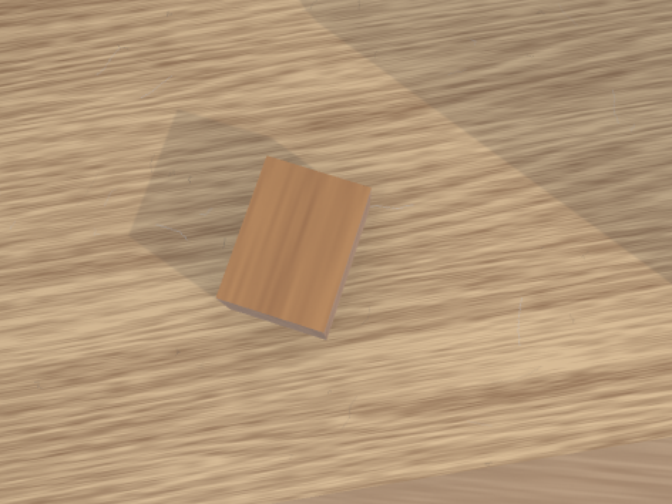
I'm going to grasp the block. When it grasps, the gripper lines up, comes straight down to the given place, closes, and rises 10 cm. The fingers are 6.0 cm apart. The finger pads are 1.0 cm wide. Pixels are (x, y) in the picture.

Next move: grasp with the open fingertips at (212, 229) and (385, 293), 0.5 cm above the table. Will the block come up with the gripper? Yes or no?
Yes
